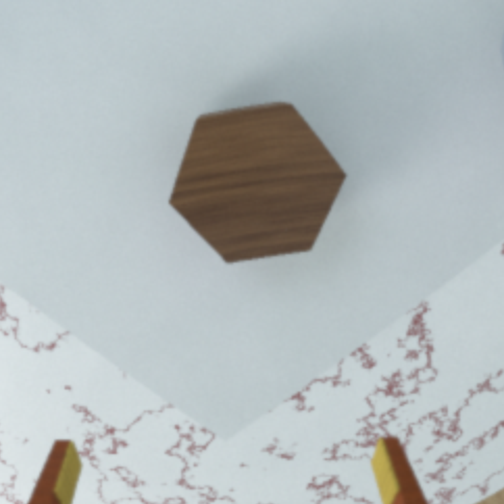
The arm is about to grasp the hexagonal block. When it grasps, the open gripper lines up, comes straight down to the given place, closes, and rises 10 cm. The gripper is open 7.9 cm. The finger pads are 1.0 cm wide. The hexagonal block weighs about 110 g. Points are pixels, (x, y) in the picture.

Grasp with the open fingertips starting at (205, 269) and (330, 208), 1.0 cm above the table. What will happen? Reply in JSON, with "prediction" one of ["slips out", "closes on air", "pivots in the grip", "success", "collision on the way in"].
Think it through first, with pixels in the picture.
Way in: clear.
The fingers overlap it by 2.8 cm from their tips.
They meet a corner or a slope.
That's too steep for friction to hold.
Answer: {"prediction": "slips out"}
